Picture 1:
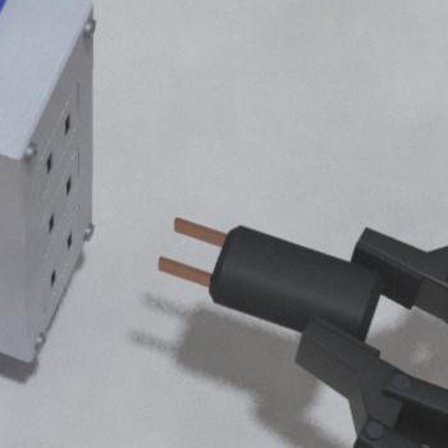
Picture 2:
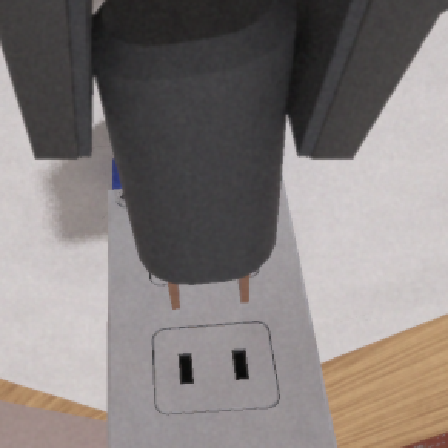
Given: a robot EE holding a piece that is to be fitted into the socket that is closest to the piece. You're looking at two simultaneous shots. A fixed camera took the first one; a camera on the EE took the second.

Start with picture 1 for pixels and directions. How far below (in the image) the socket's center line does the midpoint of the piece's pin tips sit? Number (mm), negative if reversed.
0.1

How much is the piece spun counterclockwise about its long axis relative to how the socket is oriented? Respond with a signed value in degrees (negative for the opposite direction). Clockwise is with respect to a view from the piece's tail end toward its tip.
0.0

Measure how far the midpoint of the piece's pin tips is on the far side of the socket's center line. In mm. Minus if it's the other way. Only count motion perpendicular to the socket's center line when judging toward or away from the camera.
0.2

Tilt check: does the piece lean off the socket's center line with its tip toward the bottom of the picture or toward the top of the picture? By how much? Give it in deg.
1.0° down

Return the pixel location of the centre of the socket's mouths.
(60, 204)

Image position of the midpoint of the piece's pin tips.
(166, 243)

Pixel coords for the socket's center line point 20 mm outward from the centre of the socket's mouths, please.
(127, 228)

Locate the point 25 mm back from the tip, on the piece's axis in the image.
(253, 272)

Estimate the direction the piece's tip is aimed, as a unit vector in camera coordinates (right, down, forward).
[-0.93, -0.30, 0.21]

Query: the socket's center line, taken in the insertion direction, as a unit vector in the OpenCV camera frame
[-0.93, -0.32, 0.21]

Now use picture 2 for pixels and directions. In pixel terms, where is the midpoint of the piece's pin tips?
(208, 293)

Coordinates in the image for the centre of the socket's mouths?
(213, 366)

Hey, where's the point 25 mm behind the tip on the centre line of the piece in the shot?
(202, 208)

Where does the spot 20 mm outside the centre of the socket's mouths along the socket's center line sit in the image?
(210, 324)

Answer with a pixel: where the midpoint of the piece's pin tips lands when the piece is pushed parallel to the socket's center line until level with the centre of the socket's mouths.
(212, 365)

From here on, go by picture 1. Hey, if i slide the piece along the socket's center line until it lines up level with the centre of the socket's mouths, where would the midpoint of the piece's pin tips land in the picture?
(60, 205)

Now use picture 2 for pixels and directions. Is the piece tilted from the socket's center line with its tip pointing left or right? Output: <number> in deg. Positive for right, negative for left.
0.7

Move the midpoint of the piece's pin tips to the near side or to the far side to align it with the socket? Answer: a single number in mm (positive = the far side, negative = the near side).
-0.2
